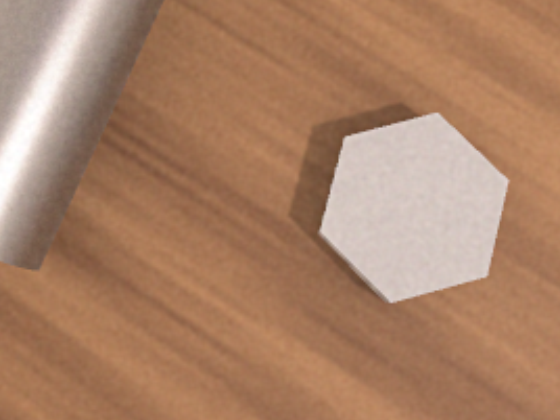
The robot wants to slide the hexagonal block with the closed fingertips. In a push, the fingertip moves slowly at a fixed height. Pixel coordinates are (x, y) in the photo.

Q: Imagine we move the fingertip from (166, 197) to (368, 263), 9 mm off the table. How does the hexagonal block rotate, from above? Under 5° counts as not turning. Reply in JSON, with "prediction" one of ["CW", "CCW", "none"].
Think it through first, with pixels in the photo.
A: In the photo, it goes mostly right.
The center of mass is at (411, 208).
The push's line passes below the center of mass.
Pushing right, below the center of mass, turns it counterclockwise.
Answer: {"prediction": "CCW"}
